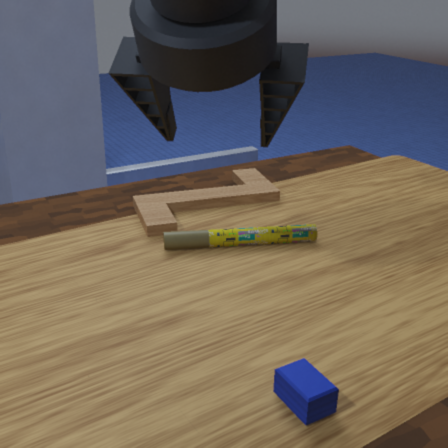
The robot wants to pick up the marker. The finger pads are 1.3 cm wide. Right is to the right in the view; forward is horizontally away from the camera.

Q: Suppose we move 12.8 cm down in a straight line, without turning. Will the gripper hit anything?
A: Yes
